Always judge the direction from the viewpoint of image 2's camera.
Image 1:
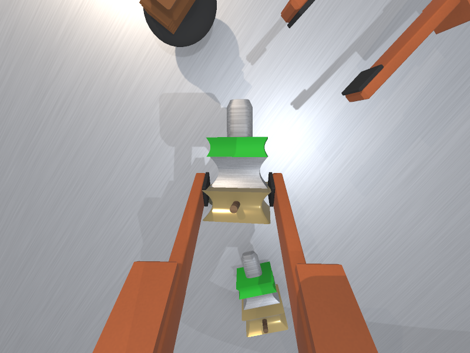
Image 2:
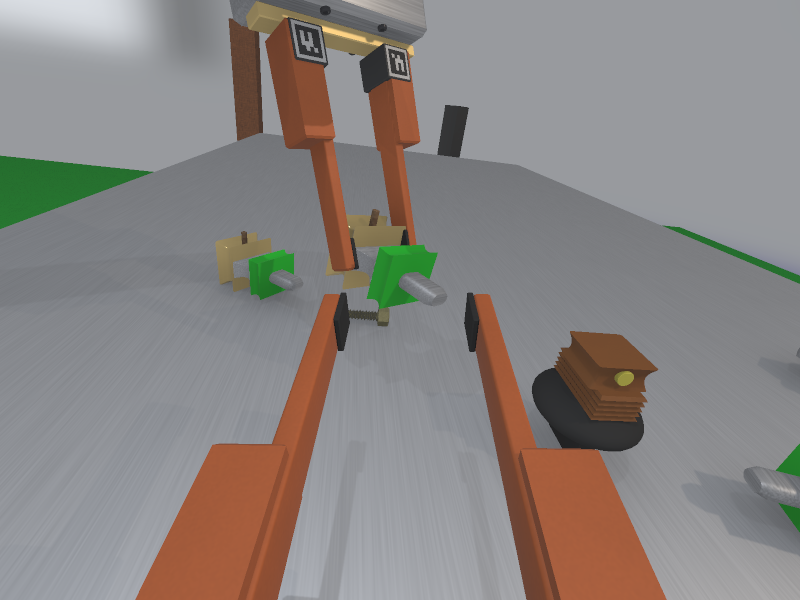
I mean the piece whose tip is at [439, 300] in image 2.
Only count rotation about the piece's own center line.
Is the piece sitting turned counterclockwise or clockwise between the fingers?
clockwise

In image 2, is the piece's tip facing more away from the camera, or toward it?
toward
